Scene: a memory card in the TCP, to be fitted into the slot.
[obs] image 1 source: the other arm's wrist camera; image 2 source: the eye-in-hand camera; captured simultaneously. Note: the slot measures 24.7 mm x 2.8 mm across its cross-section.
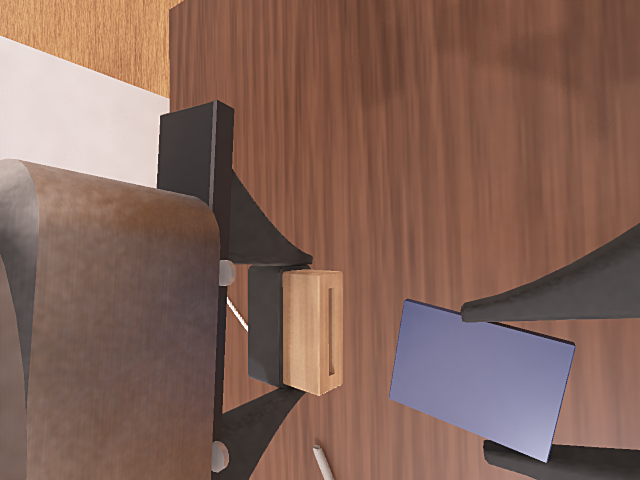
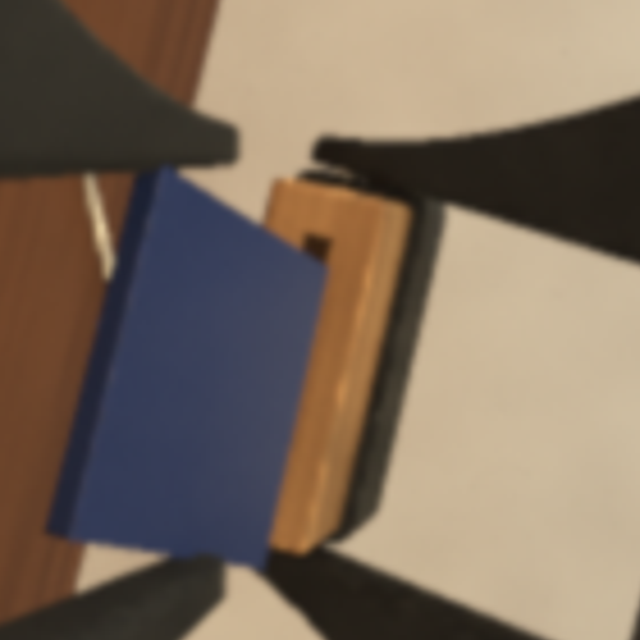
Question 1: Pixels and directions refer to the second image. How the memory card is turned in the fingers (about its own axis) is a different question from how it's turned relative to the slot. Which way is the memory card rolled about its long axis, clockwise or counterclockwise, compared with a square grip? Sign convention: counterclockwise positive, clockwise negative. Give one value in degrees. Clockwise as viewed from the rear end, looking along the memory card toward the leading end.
-5
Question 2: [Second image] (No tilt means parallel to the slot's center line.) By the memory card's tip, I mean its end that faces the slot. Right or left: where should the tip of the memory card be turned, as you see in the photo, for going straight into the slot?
left
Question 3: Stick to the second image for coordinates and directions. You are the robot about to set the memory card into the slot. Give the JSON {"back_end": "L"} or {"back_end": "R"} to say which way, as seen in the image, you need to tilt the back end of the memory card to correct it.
{"back_end": "R"}
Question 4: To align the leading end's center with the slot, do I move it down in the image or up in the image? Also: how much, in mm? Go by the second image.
2.3 mm up
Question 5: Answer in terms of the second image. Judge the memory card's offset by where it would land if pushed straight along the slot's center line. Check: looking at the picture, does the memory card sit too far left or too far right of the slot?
Too far right
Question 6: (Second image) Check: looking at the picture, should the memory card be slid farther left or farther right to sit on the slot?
Farther left
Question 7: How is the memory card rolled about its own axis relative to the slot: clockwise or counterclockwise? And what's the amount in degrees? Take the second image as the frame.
5 degrees counterclockwise
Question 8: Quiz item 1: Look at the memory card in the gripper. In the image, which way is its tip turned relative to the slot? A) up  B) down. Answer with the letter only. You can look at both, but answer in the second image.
B
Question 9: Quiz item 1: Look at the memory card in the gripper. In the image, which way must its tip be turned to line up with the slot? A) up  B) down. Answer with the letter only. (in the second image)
A
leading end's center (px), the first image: (397, 348)
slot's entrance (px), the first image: (331, 331)
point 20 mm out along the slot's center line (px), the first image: (395, 343)
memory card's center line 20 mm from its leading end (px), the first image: (491, 380)
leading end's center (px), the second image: (286, 413)
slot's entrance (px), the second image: (288, 362)
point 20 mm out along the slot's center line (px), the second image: (229, 379)
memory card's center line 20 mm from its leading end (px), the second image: (183, 373)
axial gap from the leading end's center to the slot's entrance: 23.8 mm
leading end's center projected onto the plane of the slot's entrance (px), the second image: (348, 388)
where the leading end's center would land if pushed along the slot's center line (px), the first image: (317, 332)
